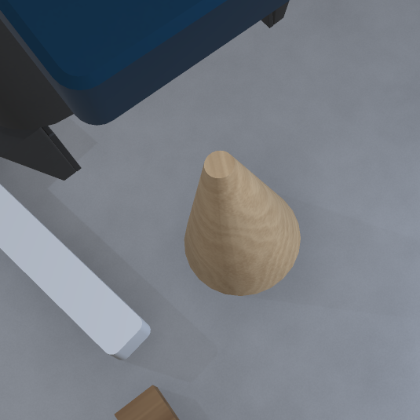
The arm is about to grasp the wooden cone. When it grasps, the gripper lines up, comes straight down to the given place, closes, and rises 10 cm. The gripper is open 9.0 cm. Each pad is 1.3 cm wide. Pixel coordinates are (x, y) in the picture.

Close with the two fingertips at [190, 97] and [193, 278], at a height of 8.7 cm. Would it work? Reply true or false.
false
